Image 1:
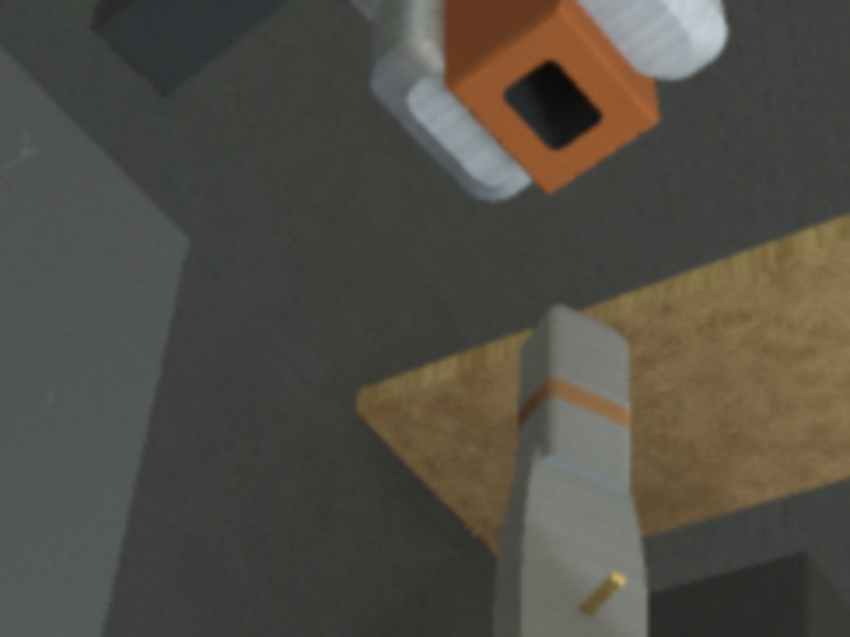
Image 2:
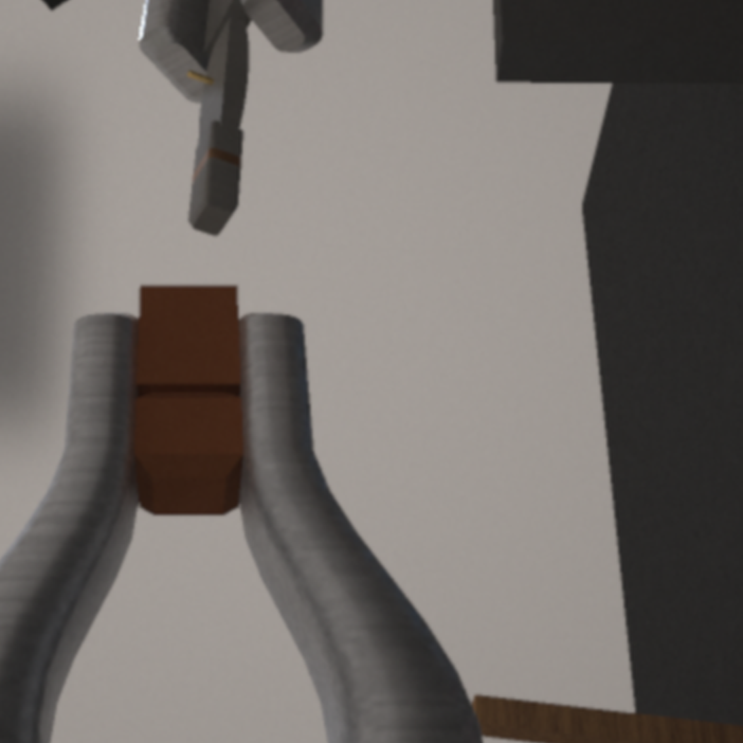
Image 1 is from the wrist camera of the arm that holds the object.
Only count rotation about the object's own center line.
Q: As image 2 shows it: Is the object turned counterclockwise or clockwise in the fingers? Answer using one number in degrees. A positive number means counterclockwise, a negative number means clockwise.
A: +31
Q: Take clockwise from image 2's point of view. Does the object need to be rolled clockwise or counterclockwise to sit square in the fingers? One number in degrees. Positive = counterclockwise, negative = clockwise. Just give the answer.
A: -31
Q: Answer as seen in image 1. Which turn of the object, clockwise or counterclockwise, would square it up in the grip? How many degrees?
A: counterclockwise, 31°
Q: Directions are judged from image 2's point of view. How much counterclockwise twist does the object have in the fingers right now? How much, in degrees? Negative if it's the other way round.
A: +31
